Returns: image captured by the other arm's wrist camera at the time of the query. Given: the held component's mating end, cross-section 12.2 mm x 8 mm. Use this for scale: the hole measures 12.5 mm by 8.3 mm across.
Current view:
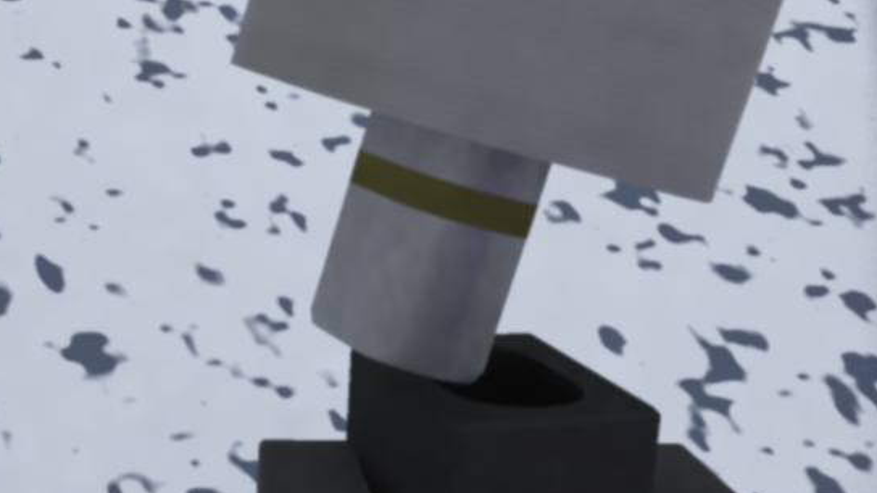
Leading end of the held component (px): (391, 349)
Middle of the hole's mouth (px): (497, 373)
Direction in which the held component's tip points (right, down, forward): [-0.27, 0.94, 0.23]
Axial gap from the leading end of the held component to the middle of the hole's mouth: 3.0 mm
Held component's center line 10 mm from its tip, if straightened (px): (401, 174)
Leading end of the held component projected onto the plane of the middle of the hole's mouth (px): (388, 398)
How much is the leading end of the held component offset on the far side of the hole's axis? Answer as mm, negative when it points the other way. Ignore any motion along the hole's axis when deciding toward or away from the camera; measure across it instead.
-6.3
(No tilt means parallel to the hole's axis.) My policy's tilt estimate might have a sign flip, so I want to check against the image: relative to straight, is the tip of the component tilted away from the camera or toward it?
The tip is tilted toward the camera.
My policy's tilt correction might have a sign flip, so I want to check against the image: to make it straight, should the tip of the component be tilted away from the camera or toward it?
The tip should be tilted away from the camera.
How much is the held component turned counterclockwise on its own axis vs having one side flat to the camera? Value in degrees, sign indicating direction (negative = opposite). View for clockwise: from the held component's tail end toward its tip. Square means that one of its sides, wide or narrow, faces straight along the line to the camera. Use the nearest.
32
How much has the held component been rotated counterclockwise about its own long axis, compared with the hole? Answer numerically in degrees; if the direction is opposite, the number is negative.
7
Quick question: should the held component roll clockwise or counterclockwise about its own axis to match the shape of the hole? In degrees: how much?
7° clockwise
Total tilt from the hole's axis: 16°
